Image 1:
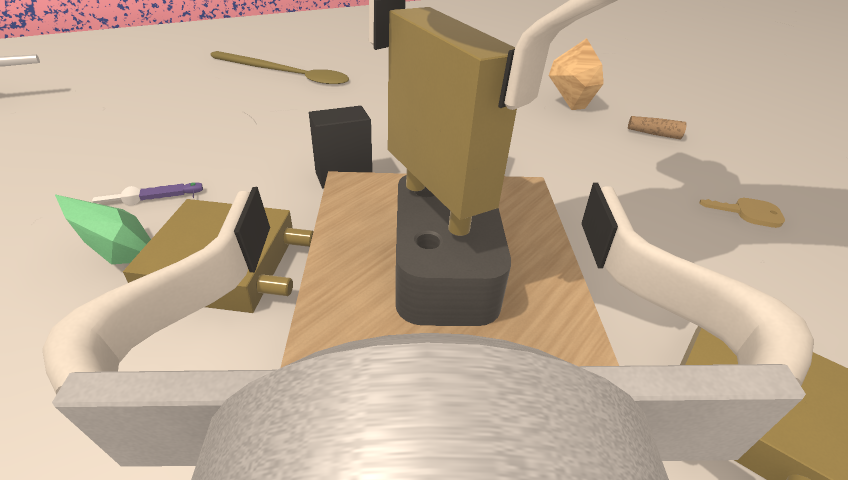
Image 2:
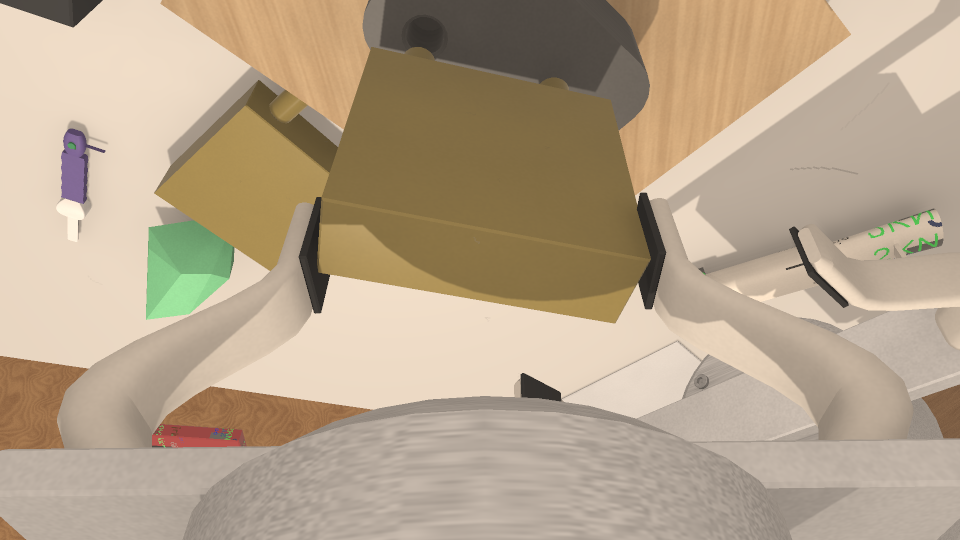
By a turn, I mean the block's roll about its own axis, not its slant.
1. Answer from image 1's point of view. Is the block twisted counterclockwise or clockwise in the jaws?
clockwise

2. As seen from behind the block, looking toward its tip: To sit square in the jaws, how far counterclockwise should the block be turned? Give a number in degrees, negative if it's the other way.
13.4

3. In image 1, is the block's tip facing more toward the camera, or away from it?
away
